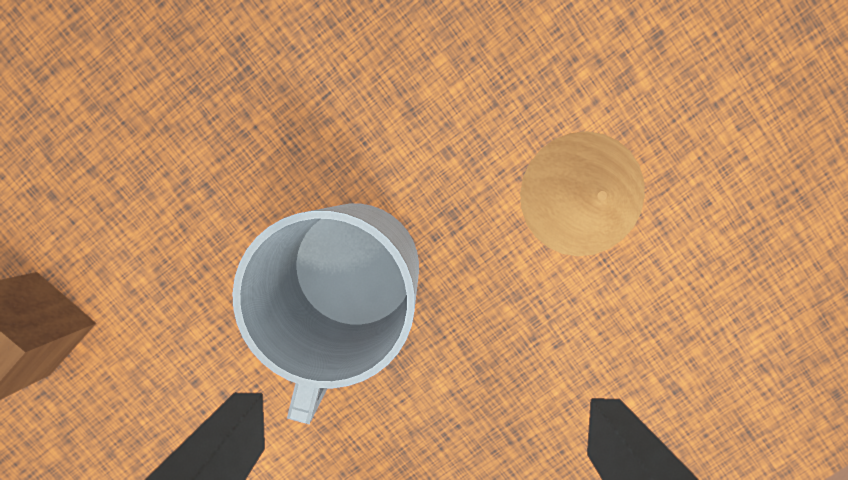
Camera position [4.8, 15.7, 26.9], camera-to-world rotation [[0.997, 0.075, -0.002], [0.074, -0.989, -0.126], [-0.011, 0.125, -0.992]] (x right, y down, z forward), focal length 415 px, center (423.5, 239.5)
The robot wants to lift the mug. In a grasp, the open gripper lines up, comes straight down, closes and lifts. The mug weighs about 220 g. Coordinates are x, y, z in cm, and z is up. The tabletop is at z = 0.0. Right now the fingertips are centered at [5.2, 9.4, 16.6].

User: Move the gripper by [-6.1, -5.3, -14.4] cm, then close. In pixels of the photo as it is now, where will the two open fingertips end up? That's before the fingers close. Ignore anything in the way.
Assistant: [255, 365] and [392, 367]

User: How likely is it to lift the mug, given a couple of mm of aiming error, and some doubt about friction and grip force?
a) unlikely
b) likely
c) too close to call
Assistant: b

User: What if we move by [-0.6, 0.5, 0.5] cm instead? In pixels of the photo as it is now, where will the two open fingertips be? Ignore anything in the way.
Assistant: [234, 413] and [576, 419]
